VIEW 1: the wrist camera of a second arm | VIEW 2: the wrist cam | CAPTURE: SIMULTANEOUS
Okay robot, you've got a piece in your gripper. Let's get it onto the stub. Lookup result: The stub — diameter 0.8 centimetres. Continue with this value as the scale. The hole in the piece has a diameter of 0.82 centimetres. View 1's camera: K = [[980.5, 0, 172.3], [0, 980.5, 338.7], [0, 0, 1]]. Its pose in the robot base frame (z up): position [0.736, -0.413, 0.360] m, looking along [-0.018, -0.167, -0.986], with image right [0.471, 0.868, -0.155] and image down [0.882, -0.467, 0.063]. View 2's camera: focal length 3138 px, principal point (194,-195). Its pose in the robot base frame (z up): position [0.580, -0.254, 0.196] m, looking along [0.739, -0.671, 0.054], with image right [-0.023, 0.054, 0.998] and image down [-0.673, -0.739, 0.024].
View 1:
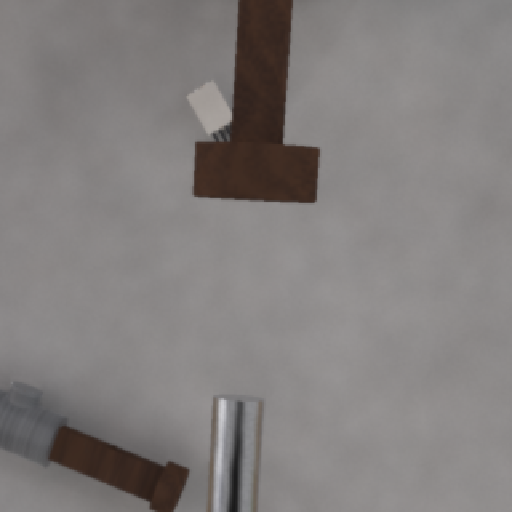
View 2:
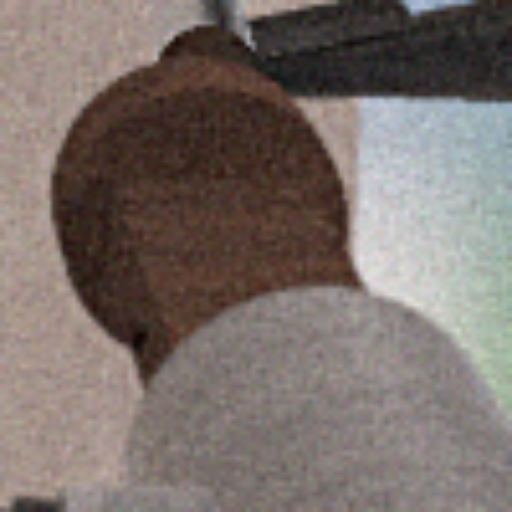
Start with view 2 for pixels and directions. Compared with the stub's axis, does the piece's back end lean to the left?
No
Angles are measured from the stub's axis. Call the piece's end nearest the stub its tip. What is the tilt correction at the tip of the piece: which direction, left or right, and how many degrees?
Right, 5.5°
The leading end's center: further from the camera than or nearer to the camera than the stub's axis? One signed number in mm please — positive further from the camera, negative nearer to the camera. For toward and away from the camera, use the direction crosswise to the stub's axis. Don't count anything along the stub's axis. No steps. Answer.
-1
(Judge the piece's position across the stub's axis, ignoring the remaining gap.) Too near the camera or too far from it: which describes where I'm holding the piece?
Too near the camera.
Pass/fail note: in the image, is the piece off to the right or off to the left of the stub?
Off to the left
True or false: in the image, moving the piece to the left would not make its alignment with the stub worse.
False
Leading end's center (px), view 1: (254,199)
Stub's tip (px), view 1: (238,397)
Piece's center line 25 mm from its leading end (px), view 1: (264,32)
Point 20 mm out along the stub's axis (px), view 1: (246,267)
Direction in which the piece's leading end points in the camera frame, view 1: [-0.05, 0.99, 0.16]
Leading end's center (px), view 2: (189,191)
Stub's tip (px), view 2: (206,75)
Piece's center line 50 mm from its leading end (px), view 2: (315,473)
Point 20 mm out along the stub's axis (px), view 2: (218,151)
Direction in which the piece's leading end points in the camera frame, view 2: [-0.13, -0.18, 0.98]
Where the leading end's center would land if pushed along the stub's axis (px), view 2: (174,70)
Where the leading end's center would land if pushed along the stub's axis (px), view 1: (242,396)
